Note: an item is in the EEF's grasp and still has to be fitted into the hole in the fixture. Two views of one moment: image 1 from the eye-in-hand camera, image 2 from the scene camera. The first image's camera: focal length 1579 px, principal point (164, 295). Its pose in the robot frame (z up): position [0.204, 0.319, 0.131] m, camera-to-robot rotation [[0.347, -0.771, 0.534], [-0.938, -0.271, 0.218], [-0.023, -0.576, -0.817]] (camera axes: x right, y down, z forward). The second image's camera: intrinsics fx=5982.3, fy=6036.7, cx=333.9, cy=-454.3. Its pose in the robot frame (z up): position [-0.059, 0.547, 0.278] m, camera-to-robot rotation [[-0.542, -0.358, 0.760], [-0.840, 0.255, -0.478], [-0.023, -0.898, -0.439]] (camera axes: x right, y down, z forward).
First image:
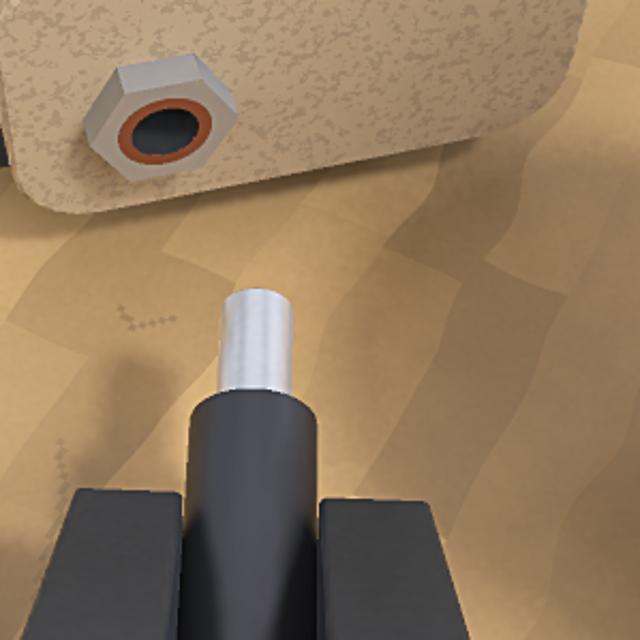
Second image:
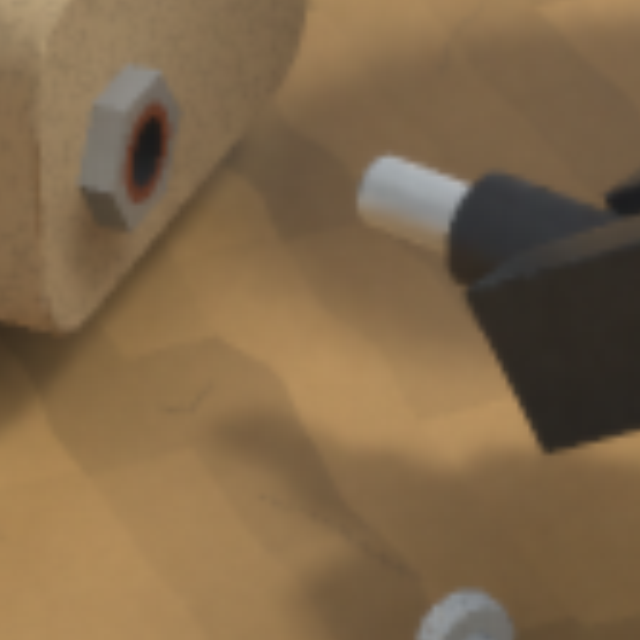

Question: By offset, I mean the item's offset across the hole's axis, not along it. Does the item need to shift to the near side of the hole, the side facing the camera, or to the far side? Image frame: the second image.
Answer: near
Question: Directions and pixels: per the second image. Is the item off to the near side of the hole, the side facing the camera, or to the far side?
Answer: far
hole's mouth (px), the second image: (146, 152)
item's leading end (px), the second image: (373, 187)
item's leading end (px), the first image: (256, 302)
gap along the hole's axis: 18 mm
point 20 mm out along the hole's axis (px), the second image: (384, 204)
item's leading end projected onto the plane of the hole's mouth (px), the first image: (200, 131)
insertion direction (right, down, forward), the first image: [-0.23, -0.79, 0.57]
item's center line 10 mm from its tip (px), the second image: (474, 226)
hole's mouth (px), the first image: (165, 131)
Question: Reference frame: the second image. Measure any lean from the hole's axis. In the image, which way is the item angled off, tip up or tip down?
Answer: Tip up
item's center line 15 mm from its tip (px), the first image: (251, 472)
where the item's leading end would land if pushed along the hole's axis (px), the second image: (163, 141)
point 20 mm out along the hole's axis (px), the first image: (226, 329)
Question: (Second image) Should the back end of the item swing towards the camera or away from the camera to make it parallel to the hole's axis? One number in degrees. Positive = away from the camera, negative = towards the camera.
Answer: 15
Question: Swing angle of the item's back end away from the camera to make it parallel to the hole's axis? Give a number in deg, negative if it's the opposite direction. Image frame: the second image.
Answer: 15
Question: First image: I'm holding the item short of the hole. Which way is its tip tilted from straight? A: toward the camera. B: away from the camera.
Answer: B
